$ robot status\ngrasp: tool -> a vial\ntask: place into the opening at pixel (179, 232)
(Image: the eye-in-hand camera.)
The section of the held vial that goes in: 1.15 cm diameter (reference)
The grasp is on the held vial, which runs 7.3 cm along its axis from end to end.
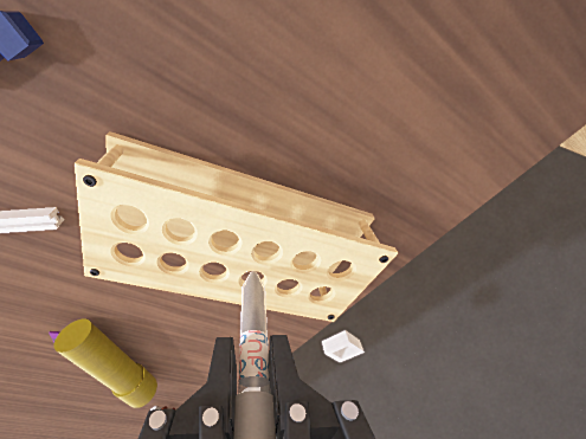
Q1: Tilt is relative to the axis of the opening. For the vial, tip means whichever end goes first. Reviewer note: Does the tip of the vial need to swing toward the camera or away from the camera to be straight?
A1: The tip needs to swing 3° away from the camera.
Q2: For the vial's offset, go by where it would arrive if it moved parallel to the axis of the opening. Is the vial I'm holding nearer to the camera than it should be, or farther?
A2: It's farther than it should be.
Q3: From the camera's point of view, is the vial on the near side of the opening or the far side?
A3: The far side.
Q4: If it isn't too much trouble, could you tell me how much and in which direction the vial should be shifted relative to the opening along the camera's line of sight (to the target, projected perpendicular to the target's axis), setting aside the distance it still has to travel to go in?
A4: 18.1 mm toward the camera
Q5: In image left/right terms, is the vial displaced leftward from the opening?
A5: No
